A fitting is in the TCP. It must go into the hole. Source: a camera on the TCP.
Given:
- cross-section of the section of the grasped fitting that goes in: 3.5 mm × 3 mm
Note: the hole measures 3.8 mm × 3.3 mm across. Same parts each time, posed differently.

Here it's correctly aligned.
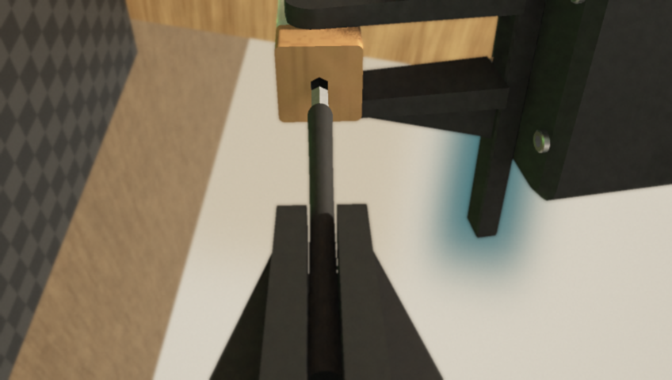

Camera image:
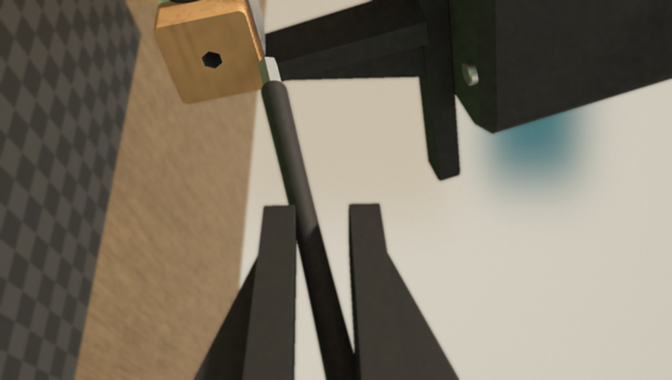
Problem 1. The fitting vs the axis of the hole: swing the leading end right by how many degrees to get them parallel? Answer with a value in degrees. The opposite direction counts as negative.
+8
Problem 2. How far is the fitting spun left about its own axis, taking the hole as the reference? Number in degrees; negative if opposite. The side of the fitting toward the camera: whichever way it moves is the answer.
+3
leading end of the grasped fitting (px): (267, 63)
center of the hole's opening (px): (212, 60)
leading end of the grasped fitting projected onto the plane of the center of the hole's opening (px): (267, 57)

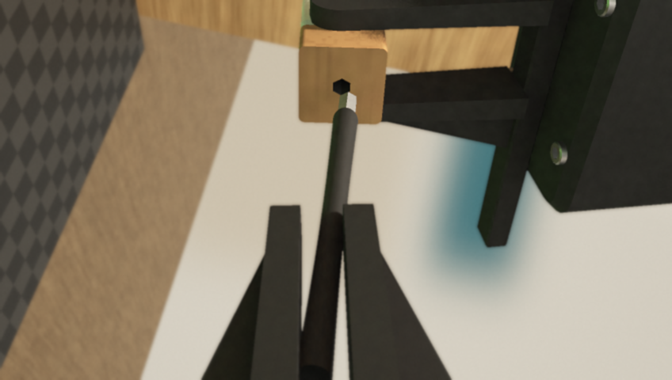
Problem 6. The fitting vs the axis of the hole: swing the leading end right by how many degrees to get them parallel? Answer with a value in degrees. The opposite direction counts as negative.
-5
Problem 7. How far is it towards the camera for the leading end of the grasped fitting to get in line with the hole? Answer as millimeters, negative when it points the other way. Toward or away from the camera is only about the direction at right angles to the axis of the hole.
+1.0
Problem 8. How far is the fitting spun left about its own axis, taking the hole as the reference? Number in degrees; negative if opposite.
+2
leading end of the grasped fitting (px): (348, 99)
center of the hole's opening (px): (341, 87)
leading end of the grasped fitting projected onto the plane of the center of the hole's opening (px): (347, 91)
